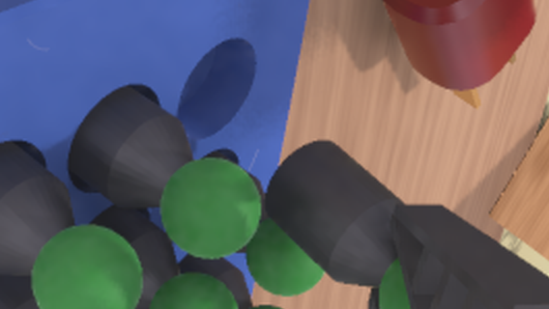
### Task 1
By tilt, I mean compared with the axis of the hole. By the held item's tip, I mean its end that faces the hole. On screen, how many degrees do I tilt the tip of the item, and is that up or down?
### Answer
7.1°, down
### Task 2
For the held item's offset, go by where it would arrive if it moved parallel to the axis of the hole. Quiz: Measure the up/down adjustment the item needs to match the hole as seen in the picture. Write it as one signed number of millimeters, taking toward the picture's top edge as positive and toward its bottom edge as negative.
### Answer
+4.0 mm
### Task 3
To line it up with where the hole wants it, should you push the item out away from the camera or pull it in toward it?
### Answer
Pull in
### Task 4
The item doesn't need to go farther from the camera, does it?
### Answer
No, it doesn't.
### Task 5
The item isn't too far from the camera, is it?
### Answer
Yes, it is.
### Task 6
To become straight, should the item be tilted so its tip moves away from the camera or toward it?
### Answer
It should be tilted so its tip moves toward the camera.
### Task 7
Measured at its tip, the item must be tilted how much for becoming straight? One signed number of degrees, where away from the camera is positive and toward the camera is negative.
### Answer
-7.9°
